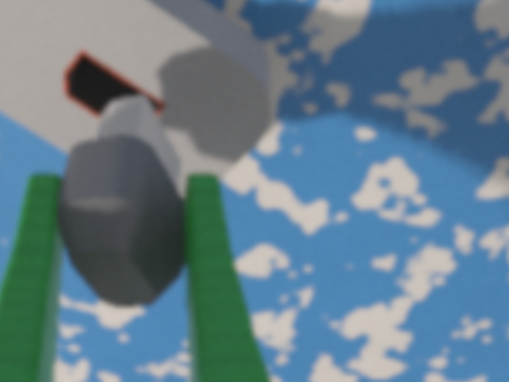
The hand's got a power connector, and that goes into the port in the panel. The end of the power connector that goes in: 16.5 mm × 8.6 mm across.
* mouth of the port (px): (108, 96)
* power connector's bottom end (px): (139, 132)
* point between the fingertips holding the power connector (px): (124, 198)
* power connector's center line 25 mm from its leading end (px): (117, 261)
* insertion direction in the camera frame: [0.12, -0.55, 0.83]
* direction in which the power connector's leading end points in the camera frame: [0.13, -0.73, 0.67]
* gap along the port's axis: 11.3 mm
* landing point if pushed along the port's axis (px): (147, 95)
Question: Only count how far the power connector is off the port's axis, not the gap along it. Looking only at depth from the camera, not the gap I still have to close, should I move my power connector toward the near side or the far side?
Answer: Toward the far side.
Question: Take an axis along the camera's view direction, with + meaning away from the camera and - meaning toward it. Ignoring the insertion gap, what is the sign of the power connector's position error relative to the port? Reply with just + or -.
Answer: -
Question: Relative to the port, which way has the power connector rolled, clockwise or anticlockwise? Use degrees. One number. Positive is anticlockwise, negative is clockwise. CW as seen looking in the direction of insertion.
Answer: -35
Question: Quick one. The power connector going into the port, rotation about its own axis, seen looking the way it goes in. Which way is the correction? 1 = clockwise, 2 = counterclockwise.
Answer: 2
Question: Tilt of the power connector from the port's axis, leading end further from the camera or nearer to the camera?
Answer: nearer
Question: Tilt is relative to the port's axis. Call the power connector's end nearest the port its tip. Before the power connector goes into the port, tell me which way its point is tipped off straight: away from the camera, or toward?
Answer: Toward
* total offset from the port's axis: 6.9 mm
